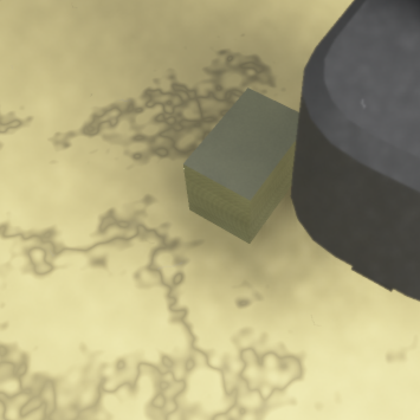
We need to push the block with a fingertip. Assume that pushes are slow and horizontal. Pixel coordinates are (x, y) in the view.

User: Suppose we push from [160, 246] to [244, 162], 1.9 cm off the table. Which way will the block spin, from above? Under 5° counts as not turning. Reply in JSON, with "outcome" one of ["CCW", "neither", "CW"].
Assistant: {"outcome": "neither"}
